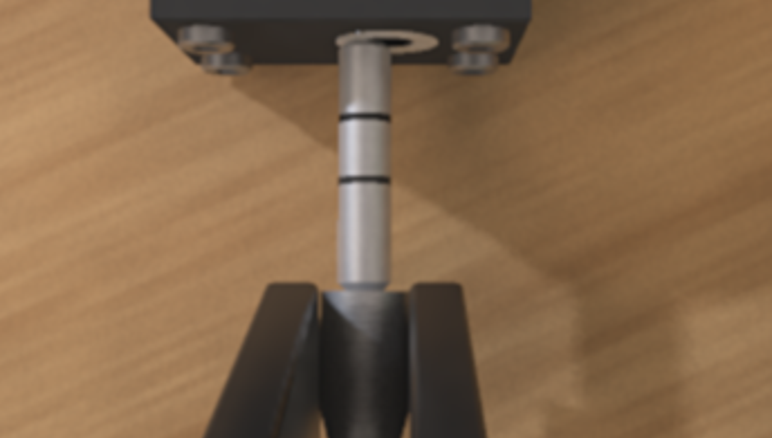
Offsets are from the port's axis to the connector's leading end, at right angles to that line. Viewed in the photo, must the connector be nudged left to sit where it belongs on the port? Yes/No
No

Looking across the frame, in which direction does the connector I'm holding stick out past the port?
To the left.
